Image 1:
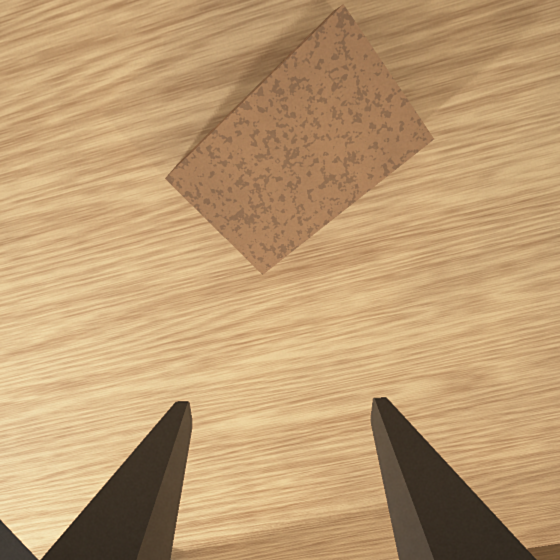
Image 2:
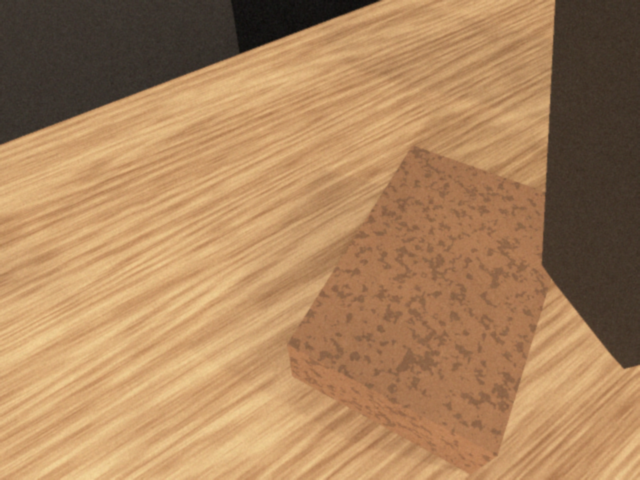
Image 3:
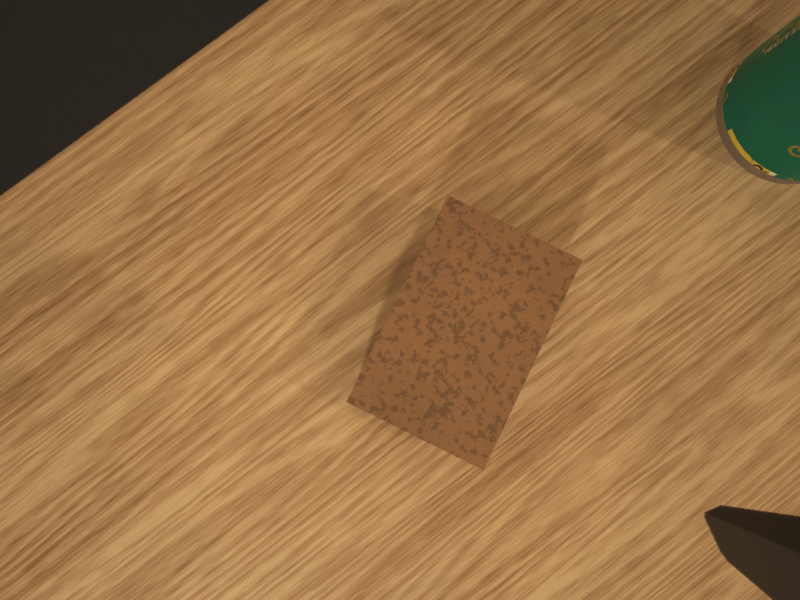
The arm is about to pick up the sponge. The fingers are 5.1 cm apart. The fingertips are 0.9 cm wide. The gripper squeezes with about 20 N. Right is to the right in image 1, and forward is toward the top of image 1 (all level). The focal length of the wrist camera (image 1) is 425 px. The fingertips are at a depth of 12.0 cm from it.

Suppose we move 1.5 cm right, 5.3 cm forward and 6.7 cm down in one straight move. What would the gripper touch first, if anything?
Nothing
